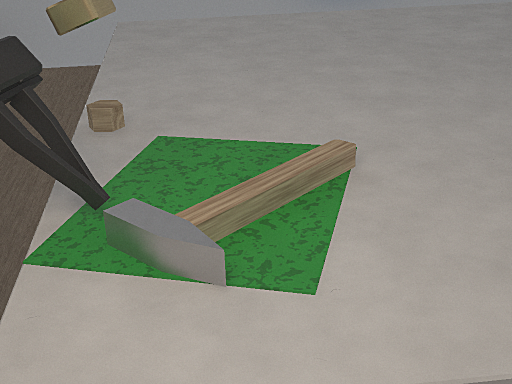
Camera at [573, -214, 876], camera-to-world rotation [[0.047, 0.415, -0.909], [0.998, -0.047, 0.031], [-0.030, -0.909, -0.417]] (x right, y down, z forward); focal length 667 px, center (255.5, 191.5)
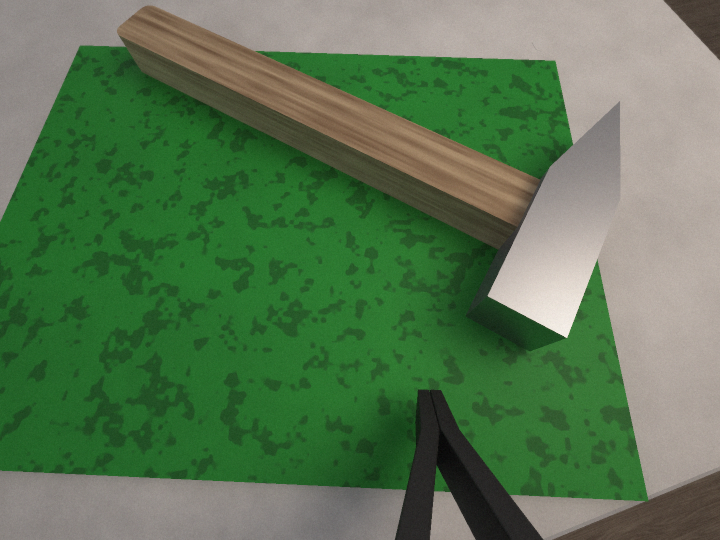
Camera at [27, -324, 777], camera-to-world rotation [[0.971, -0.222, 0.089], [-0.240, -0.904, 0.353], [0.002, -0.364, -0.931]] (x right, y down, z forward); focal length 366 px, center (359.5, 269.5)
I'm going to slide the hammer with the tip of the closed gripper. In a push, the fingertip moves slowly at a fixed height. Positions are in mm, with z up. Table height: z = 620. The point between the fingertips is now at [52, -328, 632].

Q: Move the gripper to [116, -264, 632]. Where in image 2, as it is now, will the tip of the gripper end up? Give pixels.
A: [520, 222]

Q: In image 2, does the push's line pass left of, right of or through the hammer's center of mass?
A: Through it

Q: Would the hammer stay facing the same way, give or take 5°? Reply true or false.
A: true
